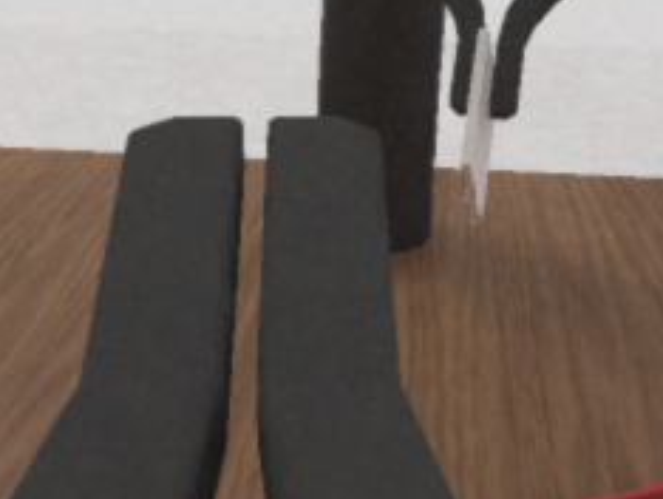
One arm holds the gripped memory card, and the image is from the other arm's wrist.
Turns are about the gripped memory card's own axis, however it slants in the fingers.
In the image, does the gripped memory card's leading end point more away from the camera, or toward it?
Toward
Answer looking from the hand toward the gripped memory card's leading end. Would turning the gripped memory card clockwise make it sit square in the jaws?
No
